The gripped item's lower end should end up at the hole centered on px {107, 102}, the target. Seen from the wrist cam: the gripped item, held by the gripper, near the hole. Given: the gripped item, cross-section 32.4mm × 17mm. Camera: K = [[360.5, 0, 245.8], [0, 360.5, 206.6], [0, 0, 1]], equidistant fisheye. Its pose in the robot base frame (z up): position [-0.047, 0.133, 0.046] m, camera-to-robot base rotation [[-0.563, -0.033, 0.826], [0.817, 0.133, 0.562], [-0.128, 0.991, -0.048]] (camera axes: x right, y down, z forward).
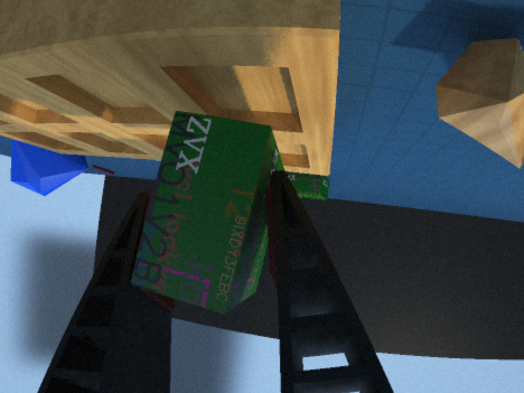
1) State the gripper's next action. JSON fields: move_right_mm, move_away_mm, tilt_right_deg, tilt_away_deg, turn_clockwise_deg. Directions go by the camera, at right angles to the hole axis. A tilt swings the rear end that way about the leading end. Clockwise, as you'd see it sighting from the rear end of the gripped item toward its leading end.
{"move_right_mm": -31.4, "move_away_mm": 14.4, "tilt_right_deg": 7, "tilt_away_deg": 0, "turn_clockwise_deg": -2}
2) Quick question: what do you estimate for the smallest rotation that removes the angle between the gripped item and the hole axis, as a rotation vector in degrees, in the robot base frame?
[-6, -2, 0]
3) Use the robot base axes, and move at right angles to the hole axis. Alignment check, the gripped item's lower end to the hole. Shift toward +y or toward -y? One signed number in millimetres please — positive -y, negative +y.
24.7
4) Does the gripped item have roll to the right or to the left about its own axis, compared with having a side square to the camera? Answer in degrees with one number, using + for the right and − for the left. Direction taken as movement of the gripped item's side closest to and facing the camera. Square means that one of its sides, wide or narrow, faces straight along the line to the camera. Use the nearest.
-15
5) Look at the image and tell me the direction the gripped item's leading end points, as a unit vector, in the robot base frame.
[-0.04, 0.11, -0.99]
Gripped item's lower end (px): (239, 144)
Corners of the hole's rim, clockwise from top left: (23, 78), (100, 70), (176, 124), (111, 123)
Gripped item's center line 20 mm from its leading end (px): (216, 238)
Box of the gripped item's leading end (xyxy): [175, 110, 284, 170]
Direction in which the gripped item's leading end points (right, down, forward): [0.24, -0.97, 0.08]
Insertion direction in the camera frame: [0.13, -0.99, 0.05]
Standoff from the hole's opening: 8.5 mm
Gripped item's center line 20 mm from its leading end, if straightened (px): (227, 240)
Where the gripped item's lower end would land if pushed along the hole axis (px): (245, 106)
